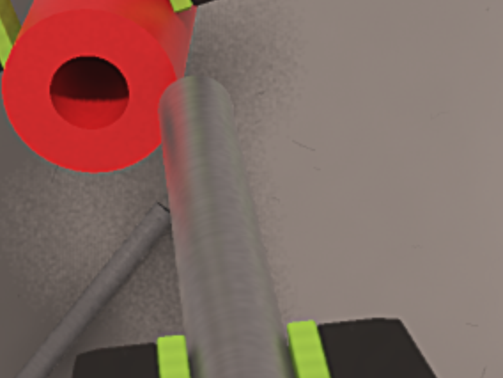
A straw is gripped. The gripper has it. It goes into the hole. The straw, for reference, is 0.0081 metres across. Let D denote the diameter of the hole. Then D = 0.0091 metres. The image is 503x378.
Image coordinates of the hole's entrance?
[89, 92]
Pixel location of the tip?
[195, 109]
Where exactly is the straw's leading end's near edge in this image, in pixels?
[203, 76]
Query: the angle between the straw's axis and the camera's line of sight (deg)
24
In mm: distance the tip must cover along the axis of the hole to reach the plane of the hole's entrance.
3.9 mm
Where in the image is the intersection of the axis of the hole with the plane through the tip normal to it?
[84, 107]
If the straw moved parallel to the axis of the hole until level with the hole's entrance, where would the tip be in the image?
[197, 95]
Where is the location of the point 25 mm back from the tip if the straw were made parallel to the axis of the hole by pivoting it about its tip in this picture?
[176, 217]
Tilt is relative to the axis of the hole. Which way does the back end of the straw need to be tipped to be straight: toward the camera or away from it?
The back end needs to be tipped away from the camera.
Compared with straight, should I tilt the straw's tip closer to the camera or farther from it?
Closer to the camera.
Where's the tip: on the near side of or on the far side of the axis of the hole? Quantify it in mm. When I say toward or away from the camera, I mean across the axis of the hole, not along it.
2.8 mm to the near side
